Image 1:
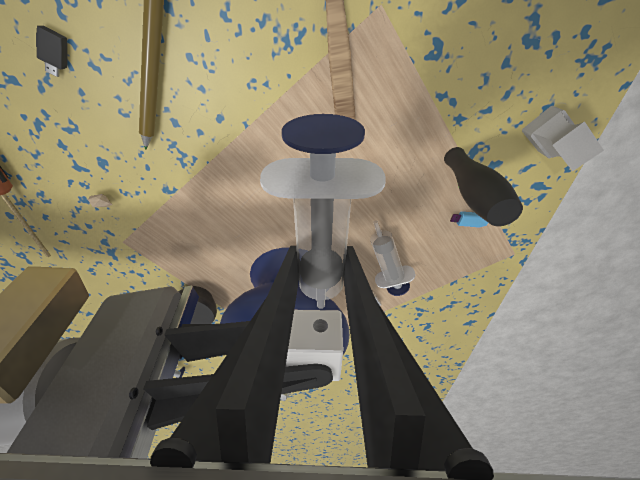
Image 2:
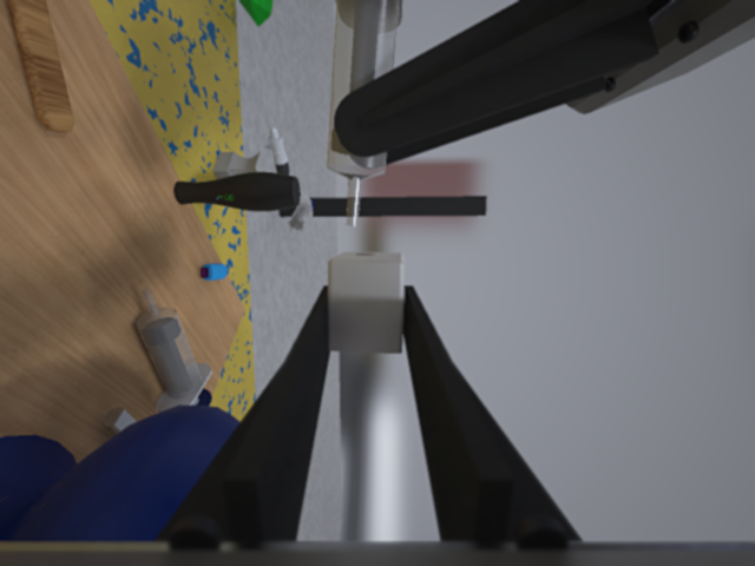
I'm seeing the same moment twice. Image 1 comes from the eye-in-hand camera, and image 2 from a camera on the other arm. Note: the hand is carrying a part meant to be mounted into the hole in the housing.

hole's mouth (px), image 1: [320, 325]
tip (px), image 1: [320, 305]
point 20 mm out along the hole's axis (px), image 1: [320, 300]
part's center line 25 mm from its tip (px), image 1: [321, 272]
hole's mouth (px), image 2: [364, 254]
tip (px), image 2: [351, 225]
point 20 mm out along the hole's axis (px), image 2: [365, 196]
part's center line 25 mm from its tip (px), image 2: [357, 151]
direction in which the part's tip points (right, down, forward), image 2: [-0.08, 0.99, 0.14]
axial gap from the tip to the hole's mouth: 10.1 mm
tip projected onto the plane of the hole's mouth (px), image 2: [351, 254]
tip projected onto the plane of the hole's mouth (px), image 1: [320, 317]

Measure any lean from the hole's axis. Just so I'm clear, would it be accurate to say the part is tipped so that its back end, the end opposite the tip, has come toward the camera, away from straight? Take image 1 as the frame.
Yes

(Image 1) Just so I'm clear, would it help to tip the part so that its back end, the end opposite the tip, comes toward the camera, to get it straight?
No

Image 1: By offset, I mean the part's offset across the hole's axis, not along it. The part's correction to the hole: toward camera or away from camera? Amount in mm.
Toward camera, 4.7 mm.

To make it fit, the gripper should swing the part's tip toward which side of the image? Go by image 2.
Right

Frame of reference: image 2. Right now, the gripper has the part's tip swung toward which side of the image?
Left

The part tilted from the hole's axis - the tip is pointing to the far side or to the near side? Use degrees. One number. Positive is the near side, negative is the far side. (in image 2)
0

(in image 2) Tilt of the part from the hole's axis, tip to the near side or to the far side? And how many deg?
0°
